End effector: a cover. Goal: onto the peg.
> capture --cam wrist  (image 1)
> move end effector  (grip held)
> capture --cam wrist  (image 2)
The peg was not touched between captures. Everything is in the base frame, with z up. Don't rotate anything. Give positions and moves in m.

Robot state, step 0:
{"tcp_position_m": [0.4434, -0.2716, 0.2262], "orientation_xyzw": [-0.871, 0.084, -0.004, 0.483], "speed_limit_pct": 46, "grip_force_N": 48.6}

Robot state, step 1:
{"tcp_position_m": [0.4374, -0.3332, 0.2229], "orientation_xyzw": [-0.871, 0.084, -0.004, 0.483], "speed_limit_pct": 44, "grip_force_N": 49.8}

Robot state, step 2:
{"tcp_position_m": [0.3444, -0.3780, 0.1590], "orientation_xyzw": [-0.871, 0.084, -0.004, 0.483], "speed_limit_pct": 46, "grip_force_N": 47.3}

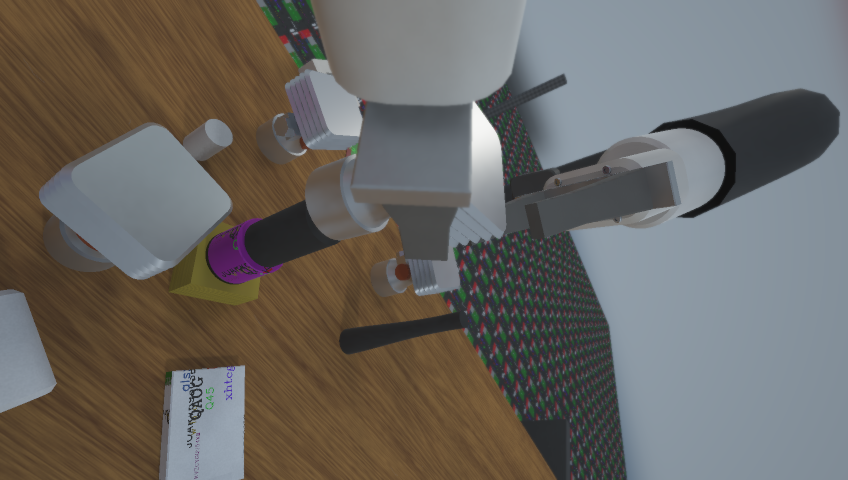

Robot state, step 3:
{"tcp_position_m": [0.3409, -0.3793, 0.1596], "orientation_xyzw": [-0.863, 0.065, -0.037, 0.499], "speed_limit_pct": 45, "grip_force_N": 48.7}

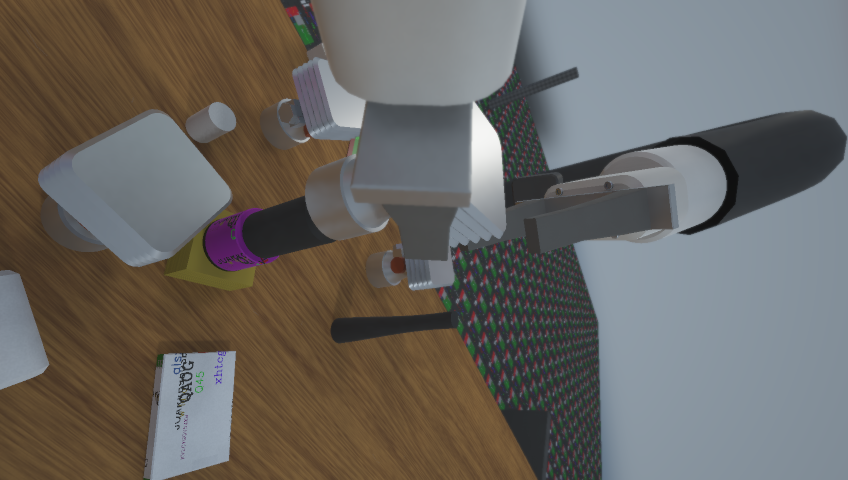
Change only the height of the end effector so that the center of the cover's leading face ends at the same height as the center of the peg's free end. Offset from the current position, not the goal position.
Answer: [0.0000, 0.0000, -0.0141]
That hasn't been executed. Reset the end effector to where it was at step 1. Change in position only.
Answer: [0.0965, 0.0461, 0.0633]
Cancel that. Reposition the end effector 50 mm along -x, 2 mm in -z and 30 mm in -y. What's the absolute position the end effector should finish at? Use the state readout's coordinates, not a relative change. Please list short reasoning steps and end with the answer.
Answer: Now at [0.3409, -0.3793, 0.1596]
Move by [-0.0500, -0.0300, -0.0020]
x: 0.3409 - 0.0500 = 0.2909
y: -0.3793 - 0.0300 = -0.4093
z: 0.1596 - 0.0020 = 0.1576
Final answer: [0.2909, -0.4093, 0.1576]
